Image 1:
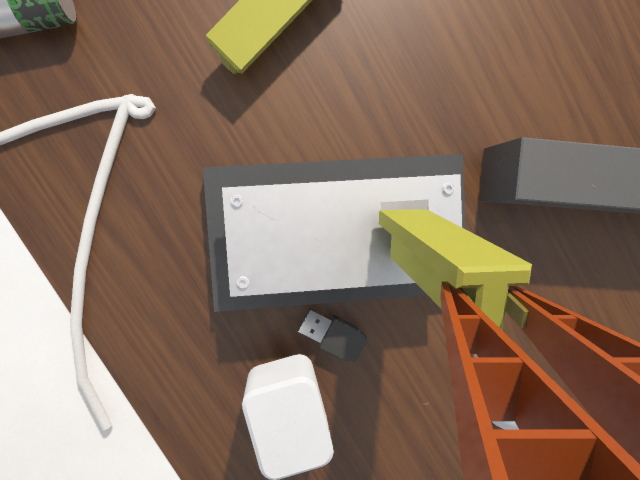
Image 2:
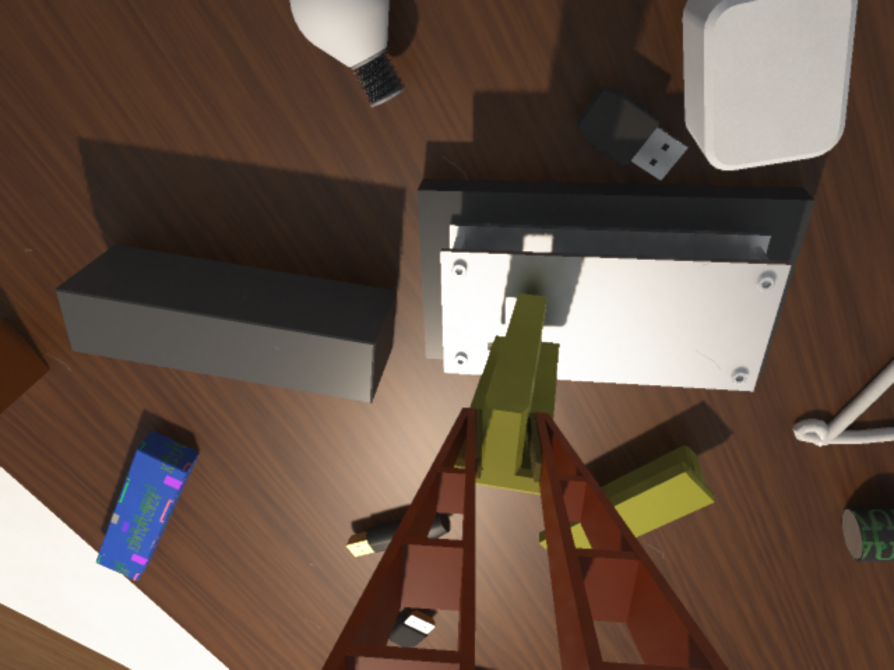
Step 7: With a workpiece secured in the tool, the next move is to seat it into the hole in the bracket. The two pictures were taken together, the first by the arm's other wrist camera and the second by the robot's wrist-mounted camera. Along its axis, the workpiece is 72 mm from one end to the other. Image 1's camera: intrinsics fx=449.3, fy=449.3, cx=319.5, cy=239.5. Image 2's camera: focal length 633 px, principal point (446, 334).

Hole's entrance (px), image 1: (405, 225)
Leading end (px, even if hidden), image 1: (400, 233)
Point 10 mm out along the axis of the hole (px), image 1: (412, 226)
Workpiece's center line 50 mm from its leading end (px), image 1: (455, 274)
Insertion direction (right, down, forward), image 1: [-0.08, -0.07, 0.99]
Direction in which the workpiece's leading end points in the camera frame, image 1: [-0.15, -0.26, 0.95]
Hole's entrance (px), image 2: (519, 326)
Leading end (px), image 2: (529, 324)
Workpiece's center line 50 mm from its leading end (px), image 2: (512, 399)
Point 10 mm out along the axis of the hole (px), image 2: (517, 343)
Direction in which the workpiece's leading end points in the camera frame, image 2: [0.20, -0.36, 0.91]
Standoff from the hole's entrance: 3.4 mm
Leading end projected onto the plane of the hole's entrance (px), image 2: (529, 318)
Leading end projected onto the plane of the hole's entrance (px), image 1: (398, 232)
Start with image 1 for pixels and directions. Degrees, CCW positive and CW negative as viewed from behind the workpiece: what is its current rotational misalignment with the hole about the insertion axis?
-3°
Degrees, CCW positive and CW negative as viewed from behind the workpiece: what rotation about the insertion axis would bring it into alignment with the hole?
3°
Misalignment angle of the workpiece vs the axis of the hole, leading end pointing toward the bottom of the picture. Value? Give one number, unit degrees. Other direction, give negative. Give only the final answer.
-10
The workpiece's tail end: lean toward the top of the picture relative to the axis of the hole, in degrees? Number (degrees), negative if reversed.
-10
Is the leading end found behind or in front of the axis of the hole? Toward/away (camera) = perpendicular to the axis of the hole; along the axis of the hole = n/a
In front
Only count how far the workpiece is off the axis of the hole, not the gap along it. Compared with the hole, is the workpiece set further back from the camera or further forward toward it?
Further forward
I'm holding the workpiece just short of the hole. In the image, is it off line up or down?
down
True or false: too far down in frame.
True
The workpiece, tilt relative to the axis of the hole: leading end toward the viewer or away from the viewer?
Toward
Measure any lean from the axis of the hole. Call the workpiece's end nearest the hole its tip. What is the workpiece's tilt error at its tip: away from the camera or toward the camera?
The tip is off by 6° toward the camera.
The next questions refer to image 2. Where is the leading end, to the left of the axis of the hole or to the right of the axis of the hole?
Right
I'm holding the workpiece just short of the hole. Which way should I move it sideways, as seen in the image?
Left.
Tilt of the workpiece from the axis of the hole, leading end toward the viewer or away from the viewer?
Away
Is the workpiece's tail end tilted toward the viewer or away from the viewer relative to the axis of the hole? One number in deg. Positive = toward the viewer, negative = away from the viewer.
11
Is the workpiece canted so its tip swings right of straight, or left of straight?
Right
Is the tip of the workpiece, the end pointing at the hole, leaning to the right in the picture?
Yes
